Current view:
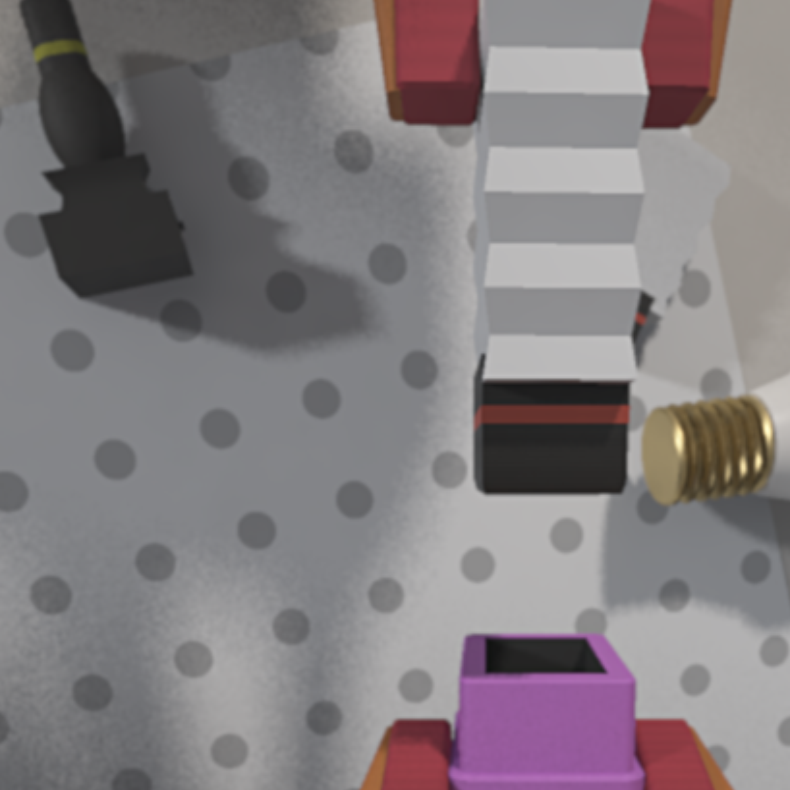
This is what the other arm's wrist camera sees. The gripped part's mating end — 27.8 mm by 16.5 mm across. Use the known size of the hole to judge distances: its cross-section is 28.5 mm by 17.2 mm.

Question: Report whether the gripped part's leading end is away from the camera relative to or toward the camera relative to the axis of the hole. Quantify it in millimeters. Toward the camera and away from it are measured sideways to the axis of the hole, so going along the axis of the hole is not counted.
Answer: Toward, 19 mm

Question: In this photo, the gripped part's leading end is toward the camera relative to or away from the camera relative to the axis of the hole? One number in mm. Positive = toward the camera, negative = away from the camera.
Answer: 19

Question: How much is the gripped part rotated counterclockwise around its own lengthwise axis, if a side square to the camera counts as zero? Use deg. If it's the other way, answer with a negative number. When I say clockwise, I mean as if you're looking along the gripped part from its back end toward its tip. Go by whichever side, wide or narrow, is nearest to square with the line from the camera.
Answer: 6

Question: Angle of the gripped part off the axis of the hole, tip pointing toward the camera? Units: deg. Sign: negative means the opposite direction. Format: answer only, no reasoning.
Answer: 0

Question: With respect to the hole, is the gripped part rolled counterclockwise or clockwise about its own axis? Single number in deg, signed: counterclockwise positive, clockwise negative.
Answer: 2

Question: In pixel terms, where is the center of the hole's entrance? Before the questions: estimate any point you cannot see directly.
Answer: (540, 653)

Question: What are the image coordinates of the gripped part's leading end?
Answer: (541, 491)

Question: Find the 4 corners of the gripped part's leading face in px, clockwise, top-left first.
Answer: (476, 489), (586, 489), (621, 494), (484, 495)

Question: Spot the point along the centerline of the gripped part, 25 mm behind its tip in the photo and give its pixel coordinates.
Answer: (544, 282)

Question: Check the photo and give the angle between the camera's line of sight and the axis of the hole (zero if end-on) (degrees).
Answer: 79°

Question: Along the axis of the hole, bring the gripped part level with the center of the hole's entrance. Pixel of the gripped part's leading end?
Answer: (538, 681)

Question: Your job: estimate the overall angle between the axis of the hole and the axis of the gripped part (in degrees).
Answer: 0°

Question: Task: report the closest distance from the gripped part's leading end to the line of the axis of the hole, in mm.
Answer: 19 mm
